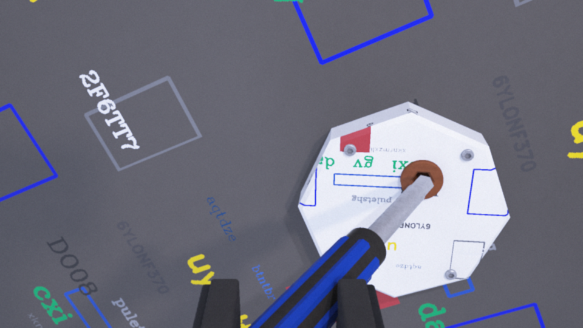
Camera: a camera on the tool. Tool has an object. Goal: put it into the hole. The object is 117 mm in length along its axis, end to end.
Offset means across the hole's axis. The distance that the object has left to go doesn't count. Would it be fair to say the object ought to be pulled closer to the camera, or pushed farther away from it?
pushed

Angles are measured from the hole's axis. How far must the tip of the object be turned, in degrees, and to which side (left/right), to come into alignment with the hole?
25 degrees, left

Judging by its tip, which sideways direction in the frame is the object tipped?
Right

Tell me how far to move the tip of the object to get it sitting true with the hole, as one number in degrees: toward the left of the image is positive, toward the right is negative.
25°

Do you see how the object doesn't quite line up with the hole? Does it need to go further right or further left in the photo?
It needs to go further left.

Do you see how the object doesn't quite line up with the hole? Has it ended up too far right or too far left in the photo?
It's ended up too far right.

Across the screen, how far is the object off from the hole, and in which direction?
0.9 mm to the right
